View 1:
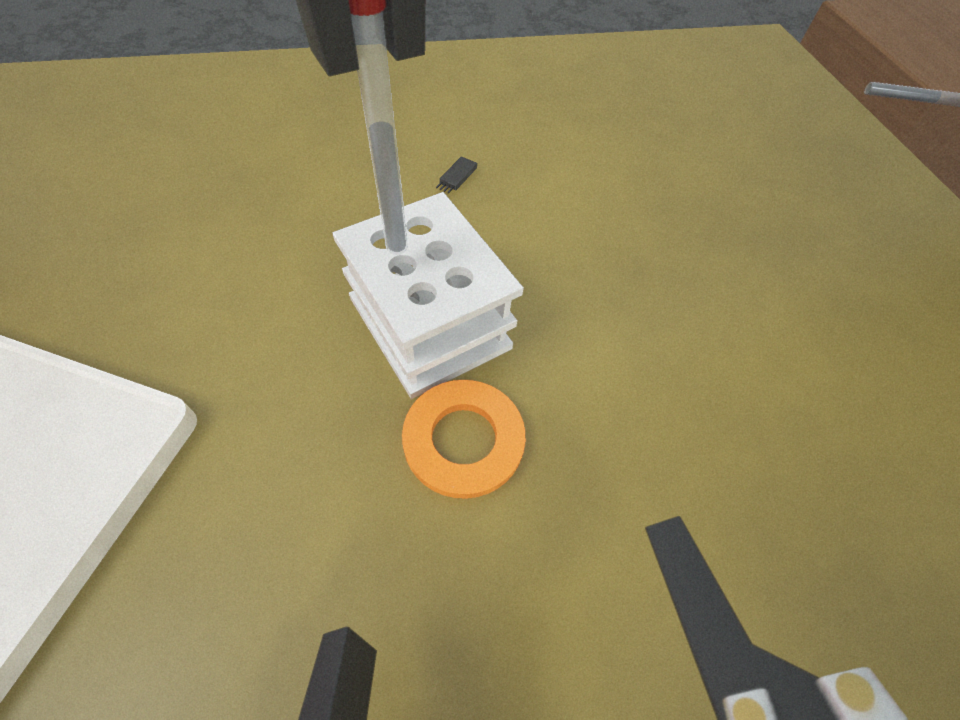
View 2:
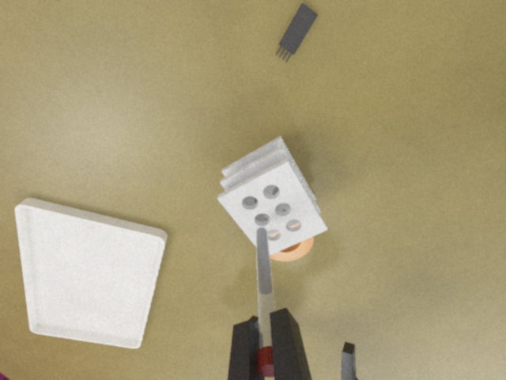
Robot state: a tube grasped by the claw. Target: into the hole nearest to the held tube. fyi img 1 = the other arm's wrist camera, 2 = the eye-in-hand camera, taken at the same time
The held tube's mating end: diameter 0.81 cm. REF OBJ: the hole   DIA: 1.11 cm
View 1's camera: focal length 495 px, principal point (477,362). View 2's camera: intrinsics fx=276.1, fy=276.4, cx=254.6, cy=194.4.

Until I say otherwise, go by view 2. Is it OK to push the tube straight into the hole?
Yes. It's lined up and straight, so slide it straight in.
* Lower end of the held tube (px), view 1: (397,247)
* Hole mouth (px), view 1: (402,265)
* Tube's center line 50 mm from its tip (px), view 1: (379,120)
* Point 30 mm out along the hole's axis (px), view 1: (394,203)
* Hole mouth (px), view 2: (262,219)
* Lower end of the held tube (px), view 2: (261,230)
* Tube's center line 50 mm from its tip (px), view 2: (265,294)
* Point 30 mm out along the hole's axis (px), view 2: (264,250)
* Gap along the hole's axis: 10.4 mm
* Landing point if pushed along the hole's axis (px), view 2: (260,220)
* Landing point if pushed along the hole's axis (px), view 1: (399,266)

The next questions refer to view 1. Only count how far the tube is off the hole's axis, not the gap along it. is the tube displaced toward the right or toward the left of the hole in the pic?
toward the left

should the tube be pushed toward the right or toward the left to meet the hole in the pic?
toward the right
